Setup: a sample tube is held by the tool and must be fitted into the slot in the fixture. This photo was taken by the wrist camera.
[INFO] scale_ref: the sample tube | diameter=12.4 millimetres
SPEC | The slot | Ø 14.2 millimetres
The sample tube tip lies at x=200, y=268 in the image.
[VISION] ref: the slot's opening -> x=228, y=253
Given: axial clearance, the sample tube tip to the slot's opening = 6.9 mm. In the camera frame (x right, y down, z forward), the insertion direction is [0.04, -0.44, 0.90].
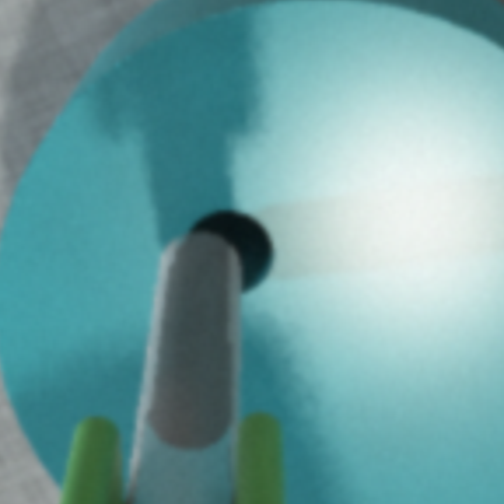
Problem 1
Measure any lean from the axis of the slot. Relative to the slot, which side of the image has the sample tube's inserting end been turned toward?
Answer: Left
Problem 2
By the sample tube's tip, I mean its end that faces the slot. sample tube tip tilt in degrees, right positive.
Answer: -3
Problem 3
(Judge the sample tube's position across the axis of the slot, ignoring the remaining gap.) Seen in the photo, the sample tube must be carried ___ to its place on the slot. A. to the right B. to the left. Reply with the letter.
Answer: A
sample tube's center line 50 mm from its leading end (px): x=189, y=414
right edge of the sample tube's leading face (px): x=236, y=276
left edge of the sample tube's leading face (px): x=164, y=261
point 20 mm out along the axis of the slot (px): x=218, y=301
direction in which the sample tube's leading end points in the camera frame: [-0.02, -0.44, 0.90]
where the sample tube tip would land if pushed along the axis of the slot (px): x=204, y=252
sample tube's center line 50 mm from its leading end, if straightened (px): x=164, y=414
